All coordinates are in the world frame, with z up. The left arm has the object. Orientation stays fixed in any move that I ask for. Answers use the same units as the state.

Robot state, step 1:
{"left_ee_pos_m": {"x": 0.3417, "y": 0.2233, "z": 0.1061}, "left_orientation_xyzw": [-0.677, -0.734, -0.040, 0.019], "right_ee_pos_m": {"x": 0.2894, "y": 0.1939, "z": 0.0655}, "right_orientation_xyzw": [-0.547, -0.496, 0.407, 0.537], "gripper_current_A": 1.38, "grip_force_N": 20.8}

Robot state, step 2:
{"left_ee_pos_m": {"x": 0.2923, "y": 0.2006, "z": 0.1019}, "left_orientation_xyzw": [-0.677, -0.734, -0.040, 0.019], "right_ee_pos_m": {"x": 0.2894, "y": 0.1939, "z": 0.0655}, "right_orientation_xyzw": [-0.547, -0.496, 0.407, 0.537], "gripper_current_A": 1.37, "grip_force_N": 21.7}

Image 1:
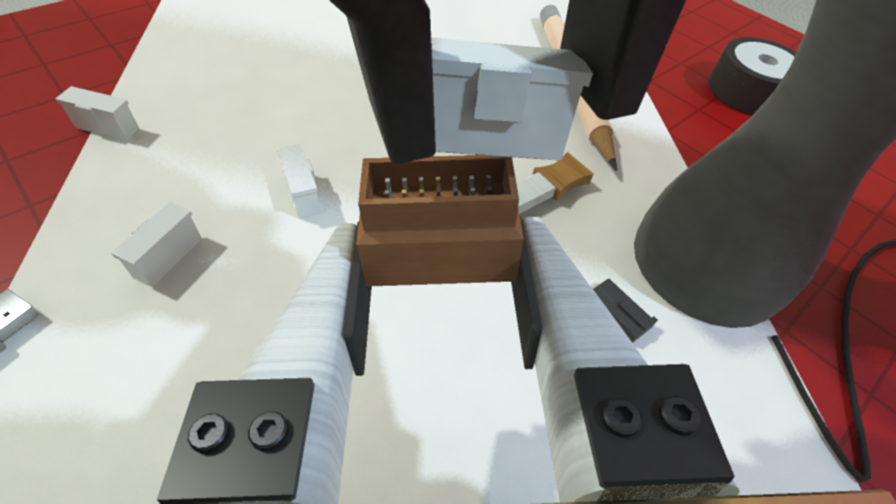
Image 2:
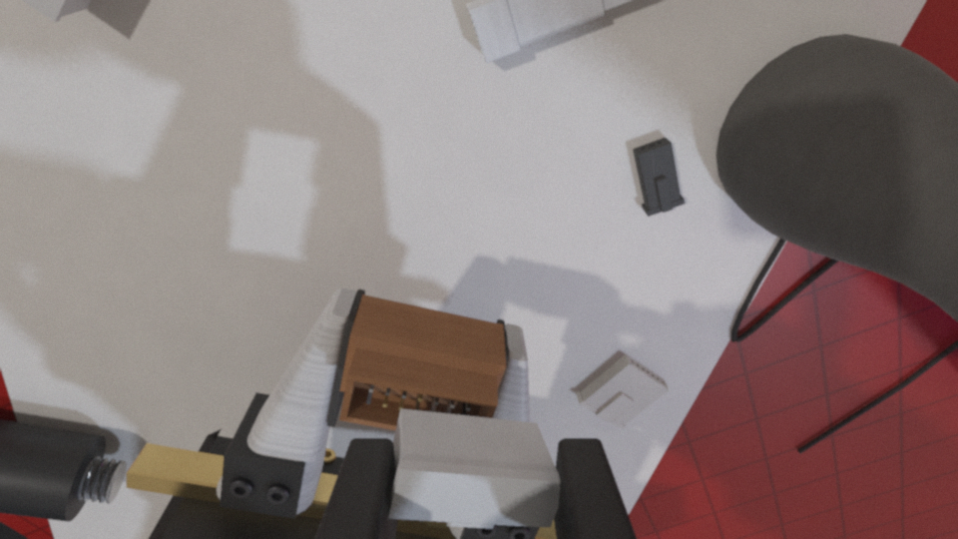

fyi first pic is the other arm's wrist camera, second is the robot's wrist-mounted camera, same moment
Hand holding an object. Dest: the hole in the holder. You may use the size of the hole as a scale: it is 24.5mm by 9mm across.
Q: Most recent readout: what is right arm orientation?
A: [-0.547, -0.496, 0.407, 0.537]
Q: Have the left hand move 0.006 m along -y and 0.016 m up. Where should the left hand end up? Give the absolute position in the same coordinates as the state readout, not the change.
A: {"x": 0.2923, "y": 0.1946, "z": 0.1179}
